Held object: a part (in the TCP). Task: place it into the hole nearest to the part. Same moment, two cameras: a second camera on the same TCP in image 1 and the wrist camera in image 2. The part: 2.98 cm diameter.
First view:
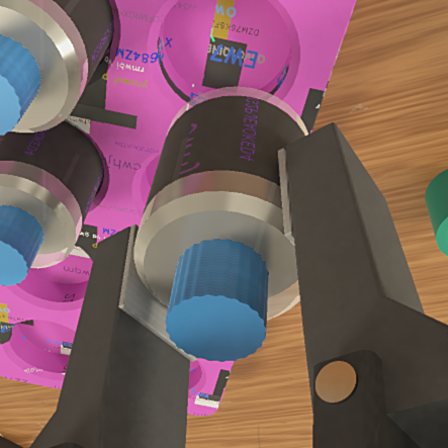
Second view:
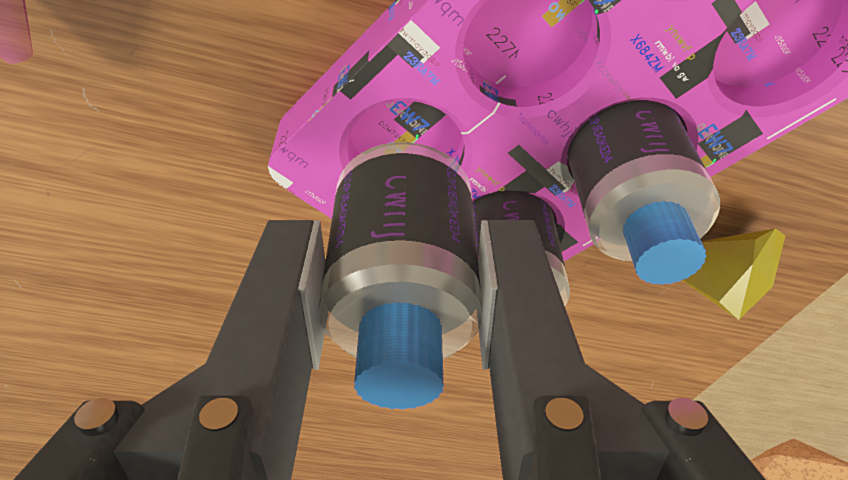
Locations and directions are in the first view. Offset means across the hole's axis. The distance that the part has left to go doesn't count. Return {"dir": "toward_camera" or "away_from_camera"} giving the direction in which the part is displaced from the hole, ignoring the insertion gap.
{"dir": "away_from_camera"}

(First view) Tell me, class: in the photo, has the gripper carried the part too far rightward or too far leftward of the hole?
It has carried it too far rightward.

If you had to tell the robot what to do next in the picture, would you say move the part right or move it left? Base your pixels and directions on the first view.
I'd say move it left.
